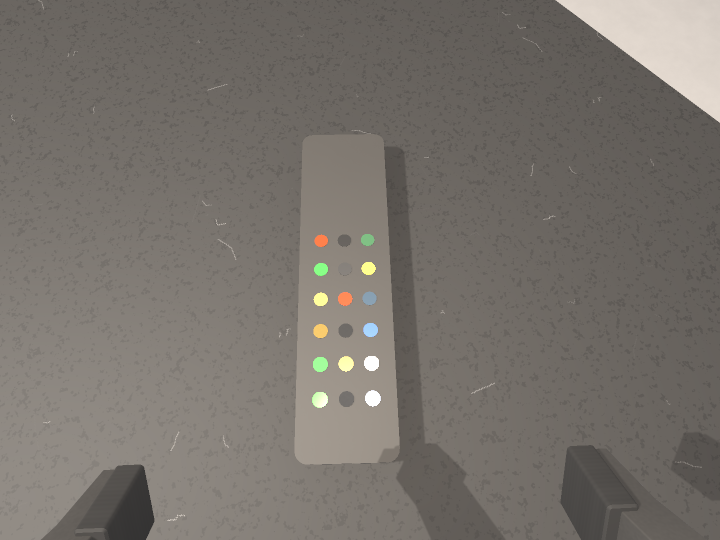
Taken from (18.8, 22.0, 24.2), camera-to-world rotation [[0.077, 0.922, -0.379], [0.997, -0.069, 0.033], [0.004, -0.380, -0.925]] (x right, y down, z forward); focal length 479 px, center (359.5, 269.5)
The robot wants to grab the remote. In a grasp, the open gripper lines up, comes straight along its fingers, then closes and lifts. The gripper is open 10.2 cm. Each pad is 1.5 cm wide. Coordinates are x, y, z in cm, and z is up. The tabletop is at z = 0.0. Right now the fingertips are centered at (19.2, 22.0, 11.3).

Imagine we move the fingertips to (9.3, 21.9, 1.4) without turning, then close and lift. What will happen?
It's held firmly, and lifts cleanly.
